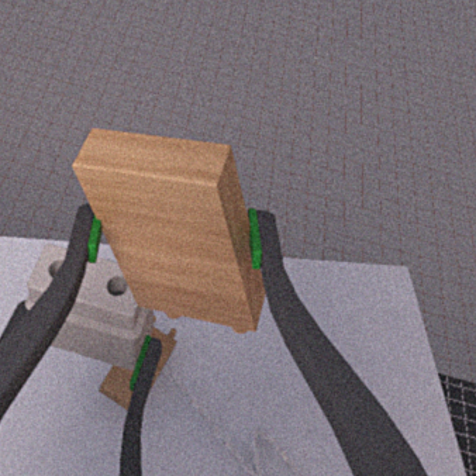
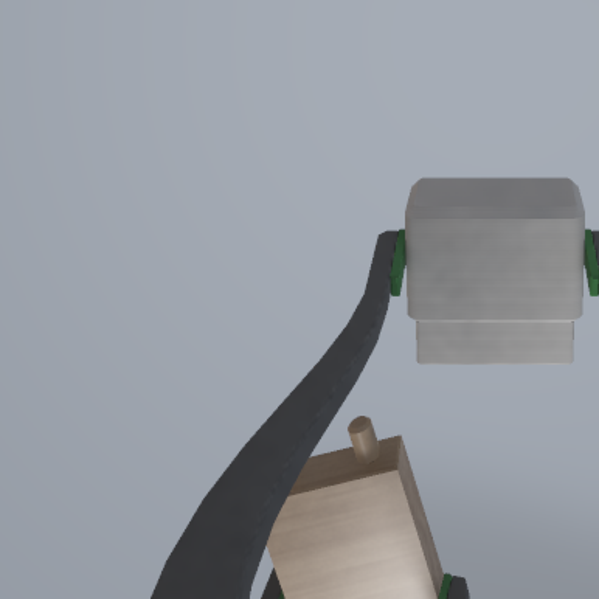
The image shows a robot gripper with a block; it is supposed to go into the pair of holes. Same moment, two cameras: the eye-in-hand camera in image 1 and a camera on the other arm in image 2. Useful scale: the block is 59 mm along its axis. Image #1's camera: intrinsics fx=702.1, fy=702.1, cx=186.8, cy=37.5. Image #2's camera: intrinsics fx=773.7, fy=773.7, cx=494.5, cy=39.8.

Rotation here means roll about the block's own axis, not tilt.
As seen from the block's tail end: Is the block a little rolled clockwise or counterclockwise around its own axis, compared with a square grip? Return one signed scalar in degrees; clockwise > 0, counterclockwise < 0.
+17.1

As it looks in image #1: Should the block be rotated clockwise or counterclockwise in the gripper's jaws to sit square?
Counterclockwise

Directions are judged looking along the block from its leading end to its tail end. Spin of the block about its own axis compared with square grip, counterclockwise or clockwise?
Counterclockwise

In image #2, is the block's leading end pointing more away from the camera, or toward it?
Toward
